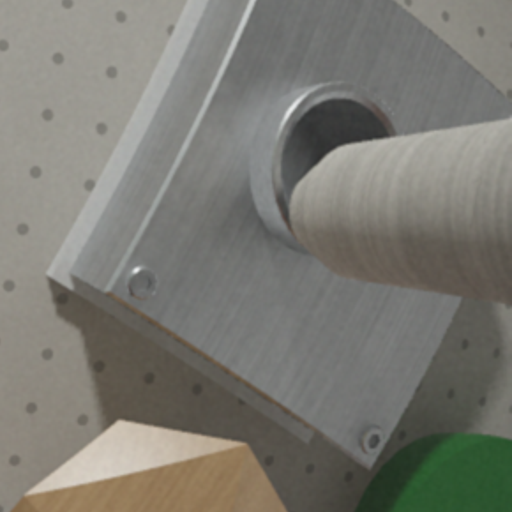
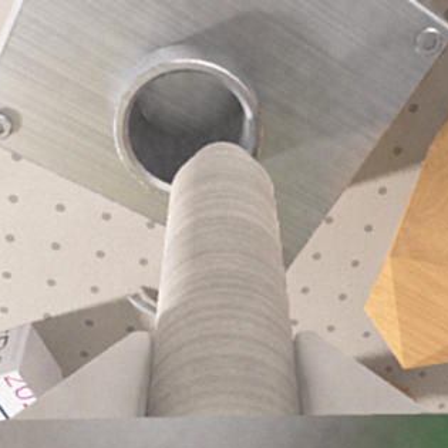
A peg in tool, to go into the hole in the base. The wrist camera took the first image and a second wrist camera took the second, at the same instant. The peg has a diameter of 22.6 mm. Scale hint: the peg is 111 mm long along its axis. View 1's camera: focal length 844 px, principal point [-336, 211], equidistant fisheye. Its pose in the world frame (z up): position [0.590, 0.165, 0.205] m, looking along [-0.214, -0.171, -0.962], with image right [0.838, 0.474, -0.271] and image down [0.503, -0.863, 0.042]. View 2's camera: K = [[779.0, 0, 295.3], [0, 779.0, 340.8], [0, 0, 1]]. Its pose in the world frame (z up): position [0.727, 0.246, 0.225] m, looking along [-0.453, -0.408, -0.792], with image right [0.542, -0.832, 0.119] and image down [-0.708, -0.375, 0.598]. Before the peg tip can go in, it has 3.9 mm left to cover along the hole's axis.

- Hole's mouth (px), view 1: [345, 171]
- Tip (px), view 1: [322, 211]
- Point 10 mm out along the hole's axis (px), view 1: [370, 171]
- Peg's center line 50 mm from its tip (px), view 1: [484, 211]
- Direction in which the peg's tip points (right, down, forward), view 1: [0.27, 0.00, 0.96]
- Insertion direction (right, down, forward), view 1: [0.27, -0.04, 0.96]
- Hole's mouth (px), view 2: [189, 135]
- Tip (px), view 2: [222, 172]
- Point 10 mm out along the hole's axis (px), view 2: [189, 152]
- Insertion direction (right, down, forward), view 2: [-0.12, -0.60, 0.79]
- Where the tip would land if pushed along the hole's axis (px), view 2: [222, 165]
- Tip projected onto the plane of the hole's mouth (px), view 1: [313, 210]

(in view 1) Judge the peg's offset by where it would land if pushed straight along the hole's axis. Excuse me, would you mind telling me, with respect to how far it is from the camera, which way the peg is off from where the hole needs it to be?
Too near the camera

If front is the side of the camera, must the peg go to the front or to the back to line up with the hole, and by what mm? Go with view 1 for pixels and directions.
To the back, 7 mm.

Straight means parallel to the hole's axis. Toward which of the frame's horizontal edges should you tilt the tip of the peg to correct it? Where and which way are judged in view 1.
Toward the top edge

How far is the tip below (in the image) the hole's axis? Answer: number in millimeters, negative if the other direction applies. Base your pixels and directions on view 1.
+8

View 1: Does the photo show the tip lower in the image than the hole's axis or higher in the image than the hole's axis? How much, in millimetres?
Lower, 8 mm
